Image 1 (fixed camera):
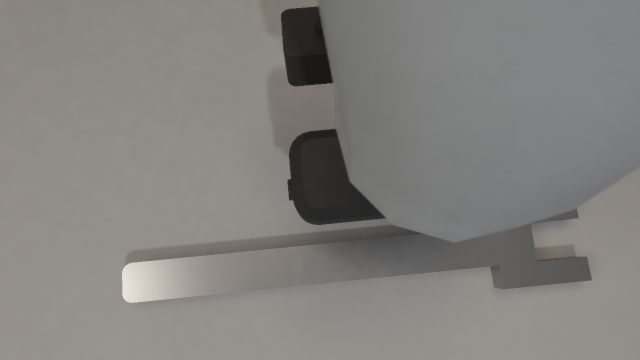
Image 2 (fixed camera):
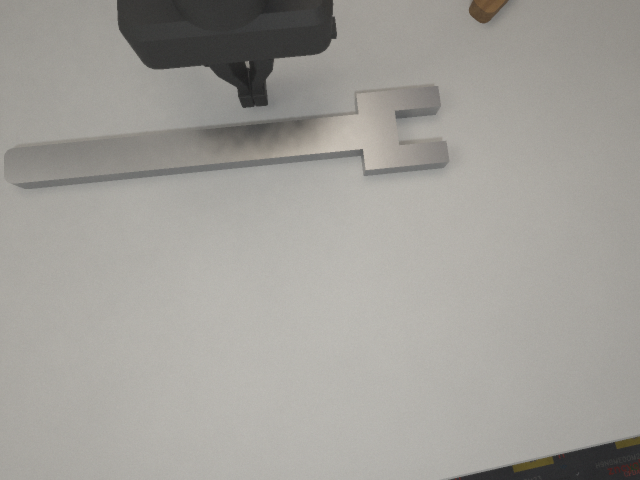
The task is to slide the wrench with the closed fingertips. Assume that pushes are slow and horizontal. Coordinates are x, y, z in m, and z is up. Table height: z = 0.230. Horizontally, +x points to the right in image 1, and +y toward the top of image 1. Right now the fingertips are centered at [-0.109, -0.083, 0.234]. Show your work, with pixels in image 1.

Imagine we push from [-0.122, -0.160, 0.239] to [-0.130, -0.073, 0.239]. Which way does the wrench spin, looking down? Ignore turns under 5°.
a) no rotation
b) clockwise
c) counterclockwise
Center of mass: [374, 257]
Path: [361, 317] to [346, 180]
Looking along the push, its line passes 0.013 m left of the center of mass.
Pushing on the left turns it clockwise.
Answer: b
